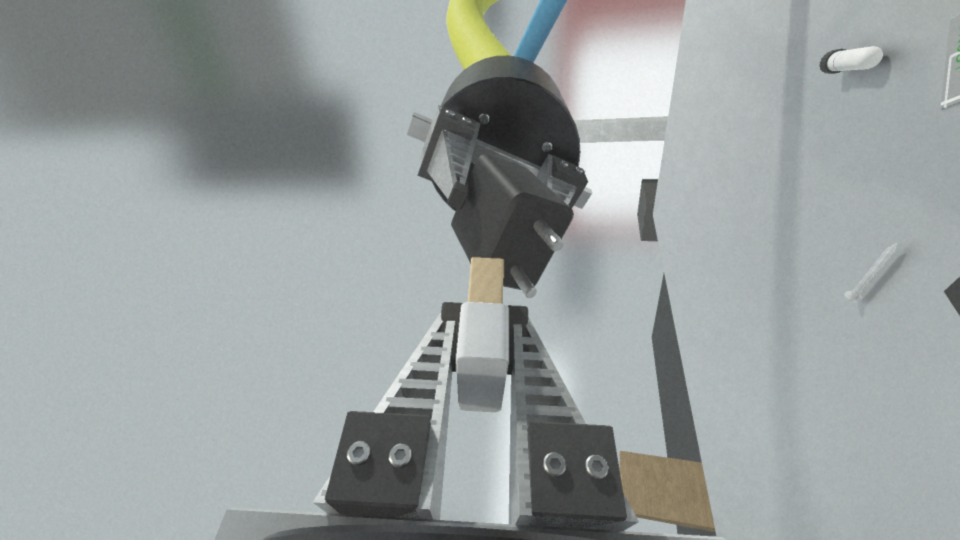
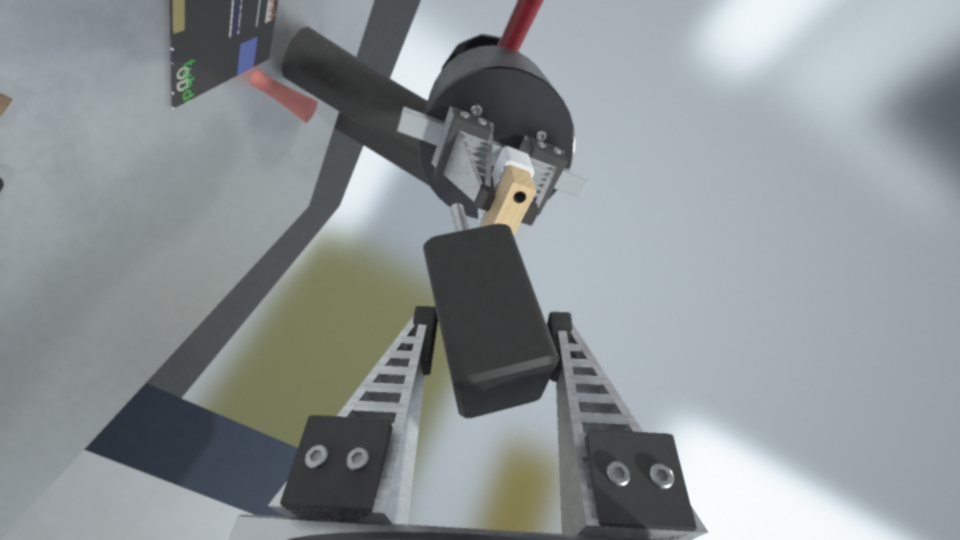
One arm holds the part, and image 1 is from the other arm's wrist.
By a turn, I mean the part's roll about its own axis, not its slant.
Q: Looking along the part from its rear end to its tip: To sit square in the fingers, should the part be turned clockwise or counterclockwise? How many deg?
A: 0°
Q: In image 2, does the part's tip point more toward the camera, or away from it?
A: Away
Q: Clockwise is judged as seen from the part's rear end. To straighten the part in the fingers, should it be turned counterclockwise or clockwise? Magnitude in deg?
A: 0°
